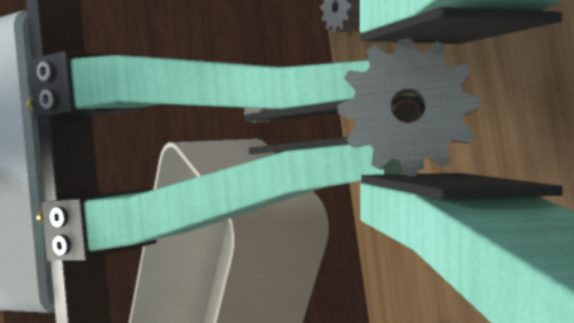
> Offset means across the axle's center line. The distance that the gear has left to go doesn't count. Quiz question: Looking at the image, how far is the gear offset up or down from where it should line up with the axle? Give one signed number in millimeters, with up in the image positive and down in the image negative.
+1.1 mm
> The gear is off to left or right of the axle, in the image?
Right
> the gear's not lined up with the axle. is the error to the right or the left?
to the right
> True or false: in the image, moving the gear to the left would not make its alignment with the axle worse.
True
